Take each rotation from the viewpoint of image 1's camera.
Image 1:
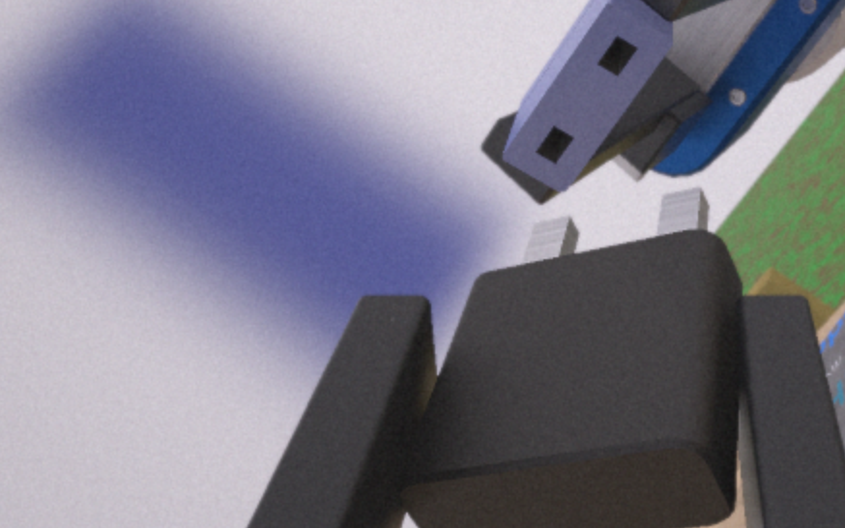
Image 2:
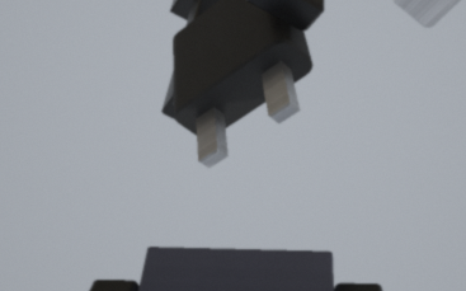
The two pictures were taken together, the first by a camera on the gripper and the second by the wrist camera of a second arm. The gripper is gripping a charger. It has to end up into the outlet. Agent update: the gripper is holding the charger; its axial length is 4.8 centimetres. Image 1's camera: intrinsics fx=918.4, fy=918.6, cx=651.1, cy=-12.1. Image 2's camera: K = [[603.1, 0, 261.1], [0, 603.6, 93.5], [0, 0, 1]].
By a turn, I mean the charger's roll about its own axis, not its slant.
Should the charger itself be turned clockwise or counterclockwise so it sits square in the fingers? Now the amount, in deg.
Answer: Clockwise, 20°
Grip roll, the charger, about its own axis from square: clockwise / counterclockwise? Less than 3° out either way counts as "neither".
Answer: Counterclockwise
